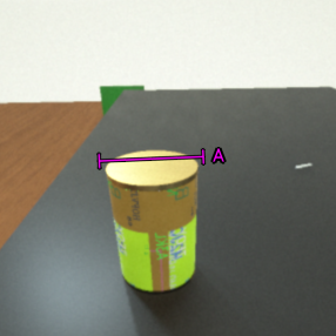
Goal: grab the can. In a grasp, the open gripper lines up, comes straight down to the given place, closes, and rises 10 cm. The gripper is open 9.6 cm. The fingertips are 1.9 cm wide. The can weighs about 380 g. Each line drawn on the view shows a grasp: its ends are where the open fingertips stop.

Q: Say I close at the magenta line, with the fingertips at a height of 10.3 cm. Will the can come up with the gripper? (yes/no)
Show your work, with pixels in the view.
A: Open fingertips: [99, 160] and [203, 156]
Way in: clear.
The fingers overlap it by 0.7 cm from their tips.
They meet a corner or a slope.
That's too steep for friction to hold.
Answer: no
